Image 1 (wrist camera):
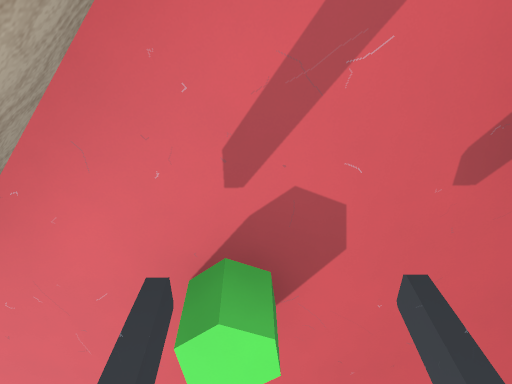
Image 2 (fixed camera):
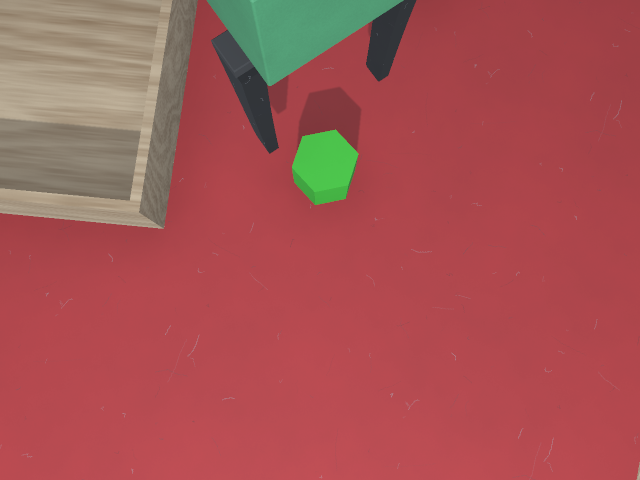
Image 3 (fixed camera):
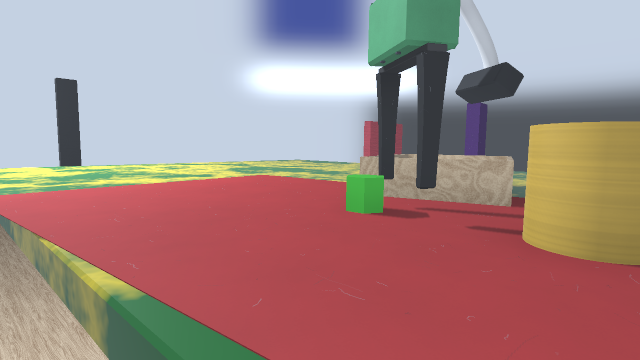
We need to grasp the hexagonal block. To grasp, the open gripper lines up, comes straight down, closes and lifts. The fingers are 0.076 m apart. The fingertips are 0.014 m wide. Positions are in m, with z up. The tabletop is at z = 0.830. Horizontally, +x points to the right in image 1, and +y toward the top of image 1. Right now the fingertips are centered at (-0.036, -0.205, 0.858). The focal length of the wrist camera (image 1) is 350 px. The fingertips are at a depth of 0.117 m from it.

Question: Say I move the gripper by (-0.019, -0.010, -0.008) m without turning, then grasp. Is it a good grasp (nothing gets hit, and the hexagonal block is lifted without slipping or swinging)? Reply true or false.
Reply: false
